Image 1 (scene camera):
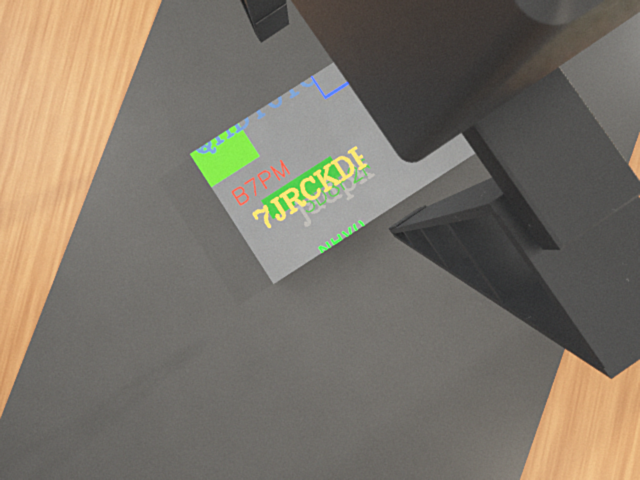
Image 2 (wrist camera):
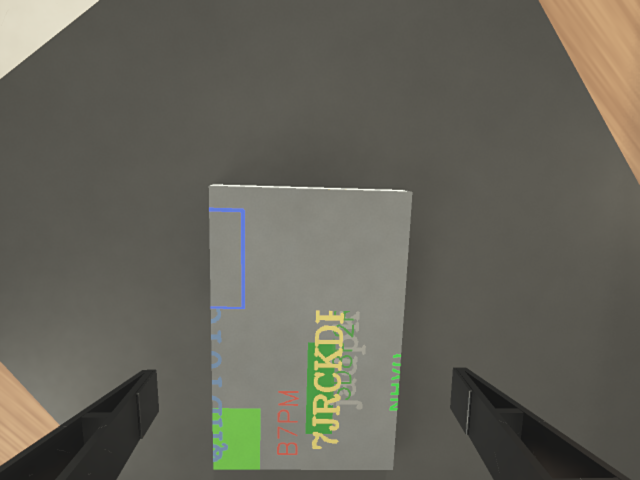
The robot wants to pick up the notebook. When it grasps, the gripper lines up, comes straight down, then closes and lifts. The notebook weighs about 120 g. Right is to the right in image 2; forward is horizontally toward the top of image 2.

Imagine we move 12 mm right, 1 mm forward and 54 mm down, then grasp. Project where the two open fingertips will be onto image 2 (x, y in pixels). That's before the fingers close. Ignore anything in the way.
[223, 327] and [437, 327]

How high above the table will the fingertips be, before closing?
5 mm

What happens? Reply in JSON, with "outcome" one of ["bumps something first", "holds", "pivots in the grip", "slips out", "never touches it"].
{"outcome": "bumps something first"}

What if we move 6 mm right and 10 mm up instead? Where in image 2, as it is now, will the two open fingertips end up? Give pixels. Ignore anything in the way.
[164, 407] and [479, 404]

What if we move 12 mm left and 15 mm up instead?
[103, 417] and [431, 413]

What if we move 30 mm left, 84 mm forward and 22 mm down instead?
[79, 145] and [363, 148]

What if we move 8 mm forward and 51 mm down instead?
[194, 315] and [414, 314]

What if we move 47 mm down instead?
[194, 335] and [416, 334]

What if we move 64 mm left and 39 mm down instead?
[41, 344] and [277, 343]

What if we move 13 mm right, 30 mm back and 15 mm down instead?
[210, 439] and [465, 436]
